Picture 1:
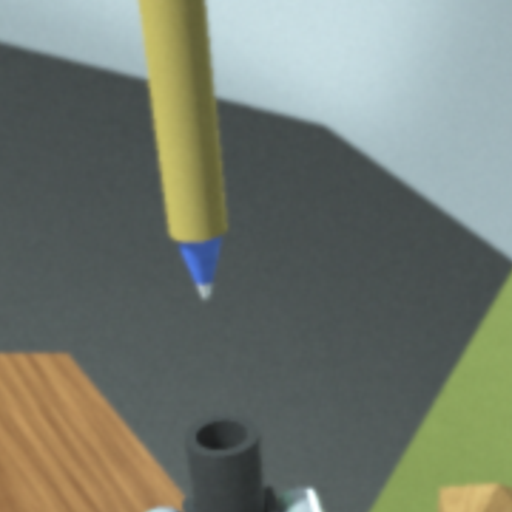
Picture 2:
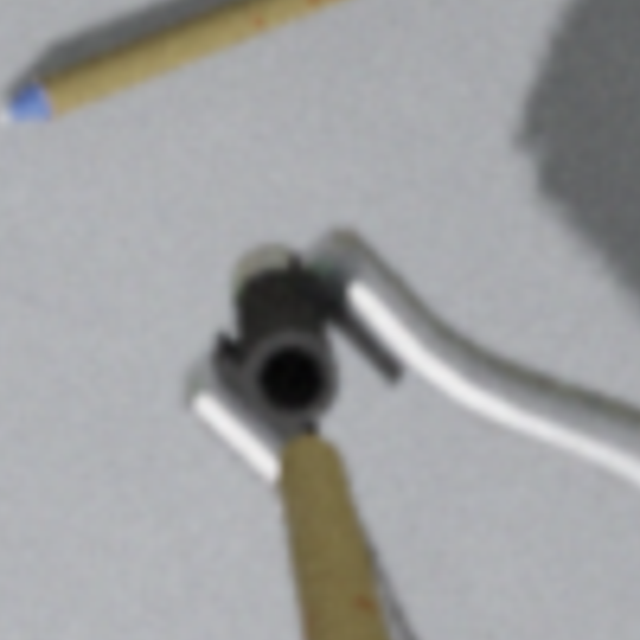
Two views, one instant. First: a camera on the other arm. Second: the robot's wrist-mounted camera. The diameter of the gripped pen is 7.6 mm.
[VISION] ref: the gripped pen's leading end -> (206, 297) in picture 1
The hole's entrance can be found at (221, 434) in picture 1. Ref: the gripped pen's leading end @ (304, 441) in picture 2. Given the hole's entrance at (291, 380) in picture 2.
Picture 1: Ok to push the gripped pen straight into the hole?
Yes. It's lined up and straight, so push it straight in.
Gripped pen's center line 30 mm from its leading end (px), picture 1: (178, 51)
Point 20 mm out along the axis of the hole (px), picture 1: (208, 315)
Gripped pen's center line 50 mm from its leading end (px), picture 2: (343, 625)
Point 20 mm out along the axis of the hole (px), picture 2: (303, 433)
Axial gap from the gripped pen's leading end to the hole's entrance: 22.6 mm
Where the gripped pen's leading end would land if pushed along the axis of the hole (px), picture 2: (291, 380)
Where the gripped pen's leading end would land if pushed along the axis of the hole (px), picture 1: (221, 434)
